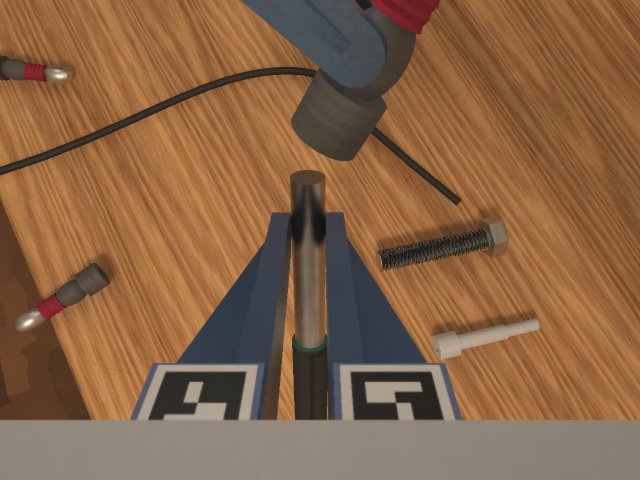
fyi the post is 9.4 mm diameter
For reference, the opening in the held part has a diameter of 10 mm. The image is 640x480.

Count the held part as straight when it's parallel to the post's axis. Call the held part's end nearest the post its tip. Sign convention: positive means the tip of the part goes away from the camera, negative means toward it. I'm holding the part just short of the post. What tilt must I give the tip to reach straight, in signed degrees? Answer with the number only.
-7
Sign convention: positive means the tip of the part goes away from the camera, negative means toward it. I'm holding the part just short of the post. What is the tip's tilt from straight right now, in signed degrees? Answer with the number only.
7
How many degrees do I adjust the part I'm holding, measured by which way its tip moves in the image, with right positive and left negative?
29°
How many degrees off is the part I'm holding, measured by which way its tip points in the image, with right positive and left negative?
-29°
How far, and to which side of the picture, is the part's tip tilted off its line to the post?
29° to the left
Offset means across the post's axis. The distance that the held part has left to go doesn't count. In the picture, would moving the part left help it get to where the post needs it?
Yes
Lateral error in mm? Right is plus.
4.0 mm
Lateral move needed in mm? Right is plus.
-4.0 mm
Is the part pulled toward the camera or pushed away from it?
pulled
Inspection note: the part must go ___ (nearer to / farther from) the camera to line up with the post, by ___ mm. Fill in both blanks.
Farther from, 1.5 mm
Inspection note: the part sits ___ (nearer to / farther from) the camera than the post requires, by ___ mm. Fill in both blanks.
Nearer to, 1.5 mm
